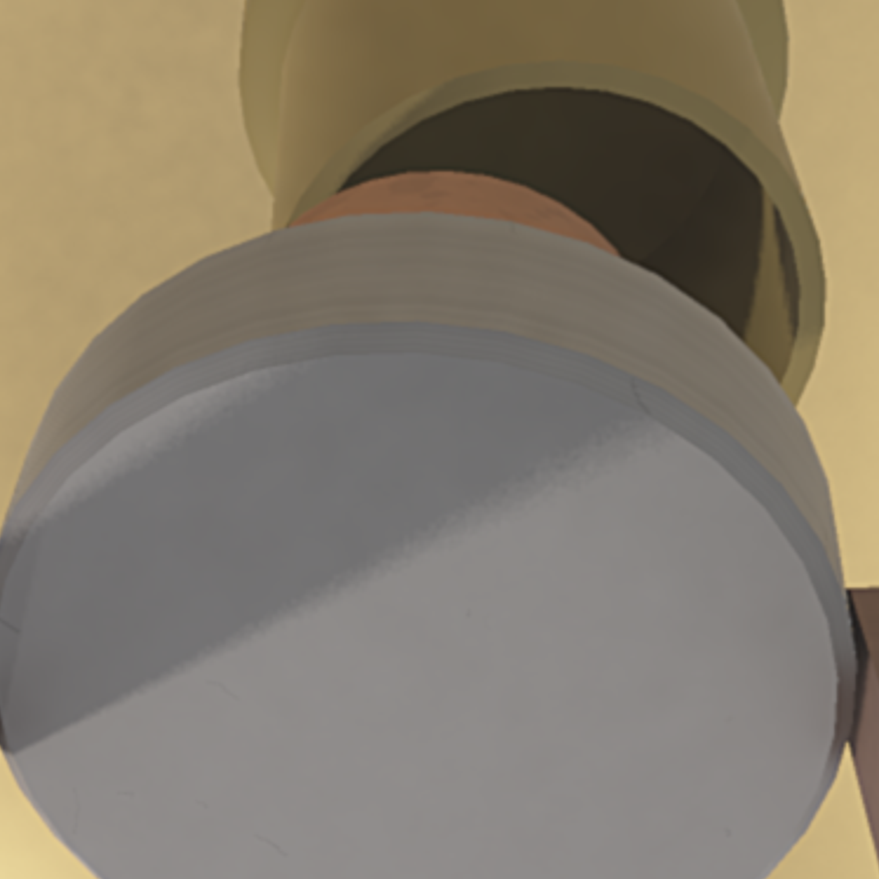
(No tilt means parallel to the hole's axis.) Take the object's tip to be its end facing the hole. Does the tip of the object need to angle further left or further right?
Further left
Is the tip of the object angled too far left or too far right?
Too far right
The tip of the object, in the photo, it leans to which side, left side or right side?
right
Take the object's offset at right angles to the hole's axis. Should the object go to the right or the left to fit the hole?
It should go to the right.
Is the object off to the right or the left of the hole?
It's off to the left.
